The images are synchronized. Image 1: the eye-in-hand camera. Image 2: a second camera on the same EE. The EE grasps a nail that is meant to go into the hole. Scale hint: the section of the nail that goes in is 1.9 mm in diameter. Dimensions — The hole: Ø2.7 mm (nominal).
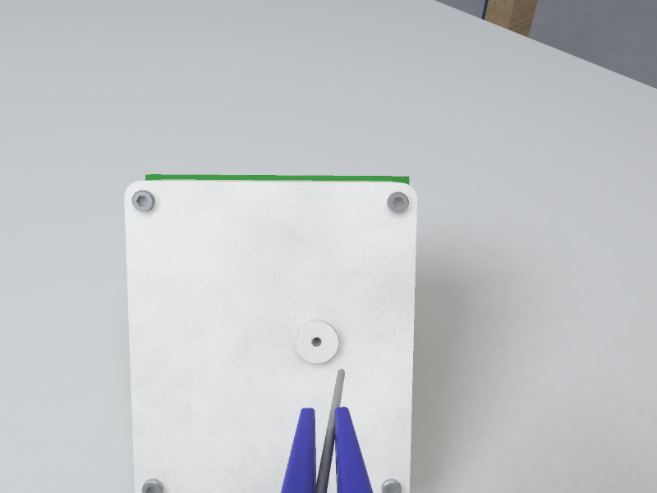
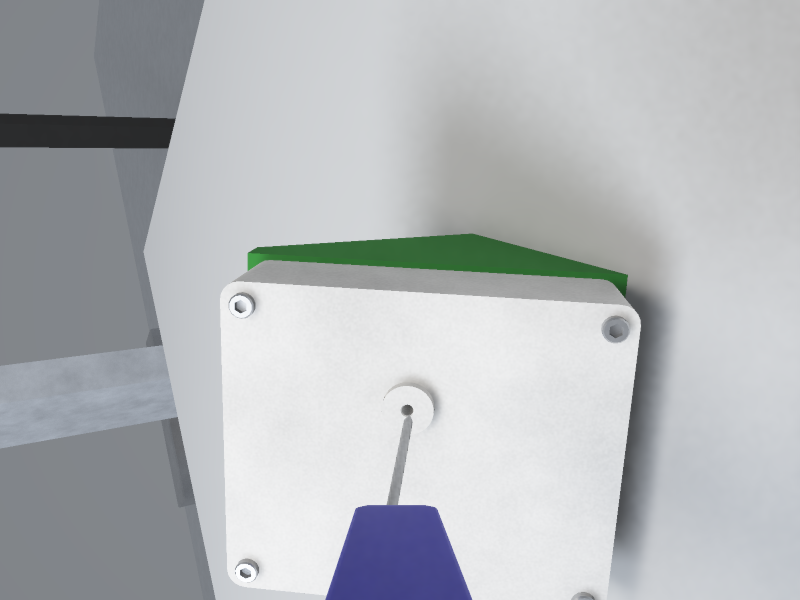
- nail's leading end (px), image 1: (342, 369)
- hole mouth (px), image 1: (316, 342)
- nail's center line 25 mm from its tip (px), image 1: (335, 408)
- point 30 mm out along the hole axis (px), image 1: (316, 380)
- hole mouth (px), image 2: (407, 410)
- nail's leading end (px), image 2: (409, 415)
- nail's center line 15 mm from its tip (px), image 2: (401, 454)
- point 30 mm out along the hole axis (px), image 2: (392, 472)
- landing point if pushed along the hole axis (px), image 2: (416, 385)
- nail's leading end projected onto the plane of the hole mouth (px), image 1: (339, 348)
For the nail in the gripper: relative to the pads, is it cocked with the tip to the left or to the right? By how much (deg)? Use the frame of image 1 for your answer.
6° right
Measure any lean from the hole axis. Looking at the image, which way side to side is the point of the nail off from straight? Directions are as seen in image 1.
Right
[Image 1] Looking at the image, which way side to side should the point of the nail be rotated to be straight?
Left
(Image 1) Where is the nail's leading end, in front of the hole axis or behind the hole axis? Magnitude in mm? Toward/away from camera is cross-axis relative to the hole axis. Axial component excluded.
2.2 mm behind
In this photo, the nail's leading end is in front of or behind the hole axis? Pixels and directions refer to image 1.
behind
